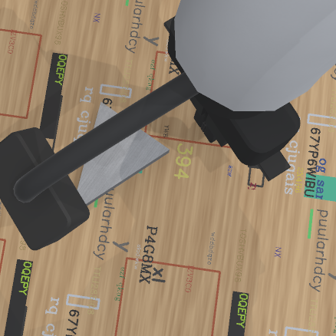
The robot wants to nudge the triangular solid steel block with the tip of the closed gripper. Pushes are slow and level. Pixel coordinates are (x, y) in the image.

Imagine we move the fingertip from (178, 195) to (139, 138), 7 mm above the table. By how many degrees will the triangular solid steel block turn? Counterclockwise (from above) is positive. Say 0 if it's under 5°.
38
